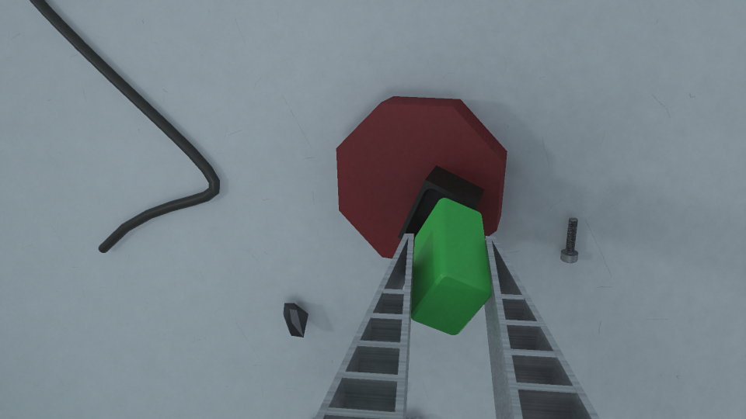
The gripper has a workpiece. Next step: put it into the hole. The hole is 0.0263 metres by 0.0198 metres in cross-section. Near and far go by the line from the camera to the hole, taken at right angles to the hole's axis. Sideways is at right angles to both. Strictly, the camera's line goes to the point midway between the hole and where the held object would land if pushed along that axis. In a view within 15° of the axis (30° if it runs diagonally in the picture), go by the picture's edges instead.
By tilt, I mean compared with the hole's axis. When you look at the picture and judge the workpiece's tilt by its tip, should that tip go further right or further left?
The tip should go further right.

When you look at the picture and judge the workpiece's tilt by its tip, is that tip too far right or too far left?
The tip is too far left.

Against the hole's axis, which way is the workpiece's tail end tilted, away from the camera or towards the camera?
Away

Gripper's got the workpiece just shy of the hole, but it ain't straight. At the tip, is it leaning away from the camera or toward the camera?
Toward

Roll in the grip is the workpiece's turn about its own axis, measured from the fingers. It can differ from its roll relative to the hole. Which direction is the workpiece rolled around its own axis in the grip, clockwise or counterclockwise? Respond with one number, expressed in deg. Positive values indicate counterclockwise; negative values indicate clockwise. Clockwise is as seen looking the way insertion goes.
-25.7

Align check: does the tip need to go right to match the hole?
No

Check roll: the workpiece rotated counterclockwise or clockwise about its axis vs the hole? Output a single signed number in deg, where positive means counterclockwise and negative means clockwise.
-4.5

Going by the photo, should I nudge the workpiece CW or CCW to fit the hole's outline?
Nudge it 4.5° CCW.

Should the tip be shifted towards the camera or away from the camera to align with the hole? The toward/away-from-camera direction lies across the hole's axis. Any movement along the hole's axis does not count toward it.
Away

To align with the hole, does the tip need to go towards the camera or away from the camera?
Away
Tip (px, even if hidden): (447, 226)
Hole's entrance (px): (435, 222)
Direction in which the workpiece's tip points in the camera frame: [0.10, -0.57, 0.81]
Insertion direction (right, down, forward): [0.34, -0.36, 0.87]
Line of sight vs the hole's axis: 26.5°
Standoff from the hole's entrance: 14 mm
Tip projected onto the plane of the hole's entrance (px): (454, 213)
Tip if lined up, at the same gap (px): (427, 235)
